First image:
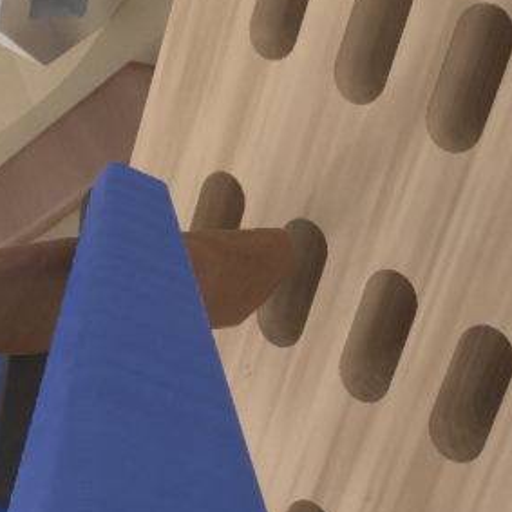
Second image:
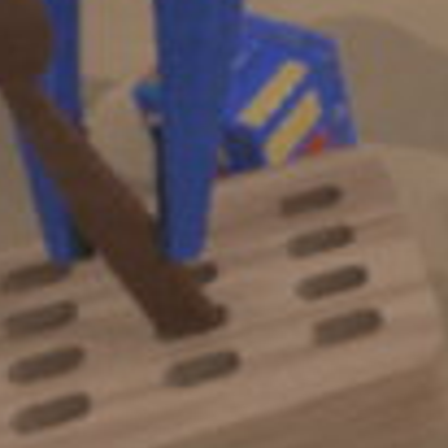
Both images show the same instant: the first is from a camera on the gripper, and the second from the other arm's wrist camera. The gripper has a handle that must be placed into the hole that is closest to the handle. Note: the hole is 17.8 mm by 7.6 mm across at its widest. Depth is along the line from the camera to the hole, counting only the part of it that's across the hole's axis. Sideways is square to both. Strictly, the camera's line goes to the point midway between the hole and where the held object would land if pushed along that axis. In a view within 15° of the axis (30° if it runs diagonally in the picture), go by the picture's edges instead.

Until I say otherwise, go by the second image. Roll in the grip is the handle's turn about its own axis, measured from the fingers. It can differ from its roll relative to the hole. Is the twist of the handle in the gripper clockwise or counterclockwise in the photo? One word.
counterclockwise
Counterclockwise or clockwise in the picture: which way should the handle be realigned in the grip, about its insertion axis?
clockwise
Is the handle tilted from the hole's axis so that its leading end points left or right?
right
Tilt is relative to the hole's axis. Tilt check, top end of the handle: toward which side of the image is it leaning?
Left
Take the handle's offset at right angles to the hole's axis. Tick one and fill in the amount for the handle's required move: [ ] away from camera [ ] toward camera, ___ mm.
Away from camera, 3 mm
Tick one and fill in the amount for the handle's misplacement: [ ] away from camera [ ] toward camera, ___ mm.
Toward camera, 3 mm
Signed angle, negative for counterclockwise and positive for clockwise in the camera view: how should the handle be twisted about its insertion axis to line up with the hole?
-16.5°
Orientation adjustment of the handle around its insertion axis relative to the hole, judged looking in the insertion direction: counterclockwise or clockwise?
counterclockwise
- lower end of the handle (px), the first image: (271, 276)
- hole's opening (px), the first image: (291, 283)
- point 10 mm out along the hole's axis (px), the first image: (242, 297)
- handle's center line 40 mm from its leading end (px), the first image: (56, 295)
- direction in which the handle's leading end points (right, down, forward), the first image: [0.62, -0.01, 0.79]
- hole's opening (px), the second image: (191, 323)
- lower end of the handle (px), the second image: (193, 329)
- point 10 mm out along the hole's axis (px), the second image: (180, 297)
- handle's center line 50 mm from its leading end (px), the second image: (97, 196)
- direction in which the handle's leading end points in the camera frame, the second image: [0.16, 0.56, 0.81]
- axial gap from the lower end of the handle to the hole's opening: 1 mm
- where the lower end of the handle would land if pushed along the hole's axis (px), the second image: (194, 331)
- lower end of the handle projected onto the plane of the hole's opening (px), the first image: (275, 275)
